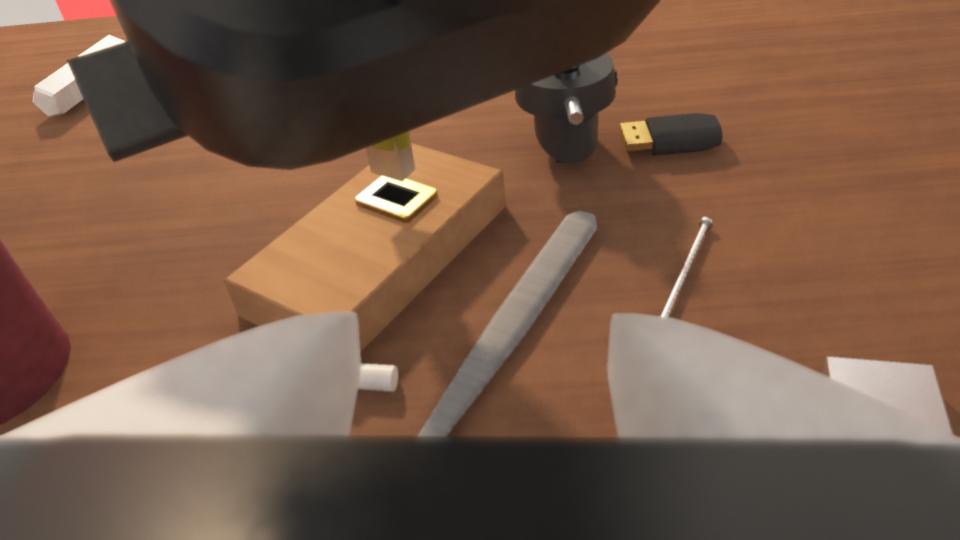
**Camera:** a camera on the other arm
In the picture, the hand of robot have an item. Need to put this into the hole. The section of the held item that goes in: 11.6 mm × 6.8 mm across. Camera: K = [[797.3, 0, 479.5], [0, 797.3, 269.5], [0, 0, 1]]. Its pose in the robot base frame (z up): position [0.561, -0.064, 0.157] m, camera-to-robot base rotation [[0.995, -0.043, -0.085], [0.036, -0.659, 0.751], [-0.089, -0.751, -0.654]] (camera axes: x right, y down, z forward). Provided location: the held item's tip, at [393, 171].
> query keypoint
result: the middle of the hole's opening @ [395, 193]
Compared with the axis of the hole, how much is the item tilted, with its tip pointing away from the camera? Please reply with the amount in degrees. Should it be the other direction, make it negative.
+3

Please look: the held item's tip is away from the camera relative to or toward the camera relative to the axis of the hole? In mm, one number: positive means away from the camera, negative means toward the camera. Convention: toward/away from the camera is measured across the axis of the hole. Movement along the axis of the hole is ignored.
-2.0

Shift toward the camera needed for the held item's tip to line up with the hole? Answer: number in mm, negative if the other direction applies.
-2.0

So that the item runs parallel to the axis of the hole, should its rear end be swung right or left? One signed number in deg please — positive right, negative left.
0

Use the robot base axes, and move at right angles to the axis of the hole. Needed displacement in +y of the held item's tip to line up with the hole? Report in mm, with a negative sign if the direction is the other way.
+1.8

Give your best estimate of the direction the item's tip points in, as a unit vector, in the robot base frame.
[-0.01, 0.04, -1.00]

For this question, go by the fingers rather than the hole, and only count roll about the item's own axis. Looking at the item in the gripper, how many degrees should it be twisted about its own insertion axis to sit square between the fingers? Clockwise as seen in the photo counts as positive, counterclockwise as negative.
32°

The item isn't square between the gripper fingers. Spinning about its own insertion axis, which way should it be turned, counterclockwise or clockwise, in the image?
clockwise

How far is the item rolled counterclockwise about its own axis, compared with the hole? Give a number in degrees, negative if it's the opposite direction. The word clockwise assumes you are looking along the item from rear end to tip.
+3

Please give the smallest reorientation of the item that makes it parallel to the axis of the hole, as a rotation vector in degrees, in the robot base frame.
[-2, -1, 0]

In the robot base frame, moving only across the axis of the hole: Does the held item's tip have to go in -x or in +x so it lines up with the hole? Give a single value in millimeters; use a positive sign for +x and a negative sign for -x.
-1.0
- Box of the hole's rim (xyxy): [373, 182, 418, 205]
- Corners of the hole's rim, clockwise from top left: [373, 194], [387, 182], [418, 192], [403, 205]
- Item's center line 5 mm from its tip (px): [390, 157]
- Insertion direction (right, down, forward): [0.09, 0.75, 0.65]
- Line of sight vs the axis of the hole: 55°
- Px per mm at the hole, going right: 3.3
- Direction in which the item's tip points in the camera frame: [0.08, 0.72, 0.69]

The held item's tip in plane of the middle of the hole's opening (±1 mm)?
No
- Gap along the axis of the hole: 9.4 mm
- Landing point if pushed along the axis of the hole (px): [398, 197]
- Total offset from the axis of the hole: 2.1 mm
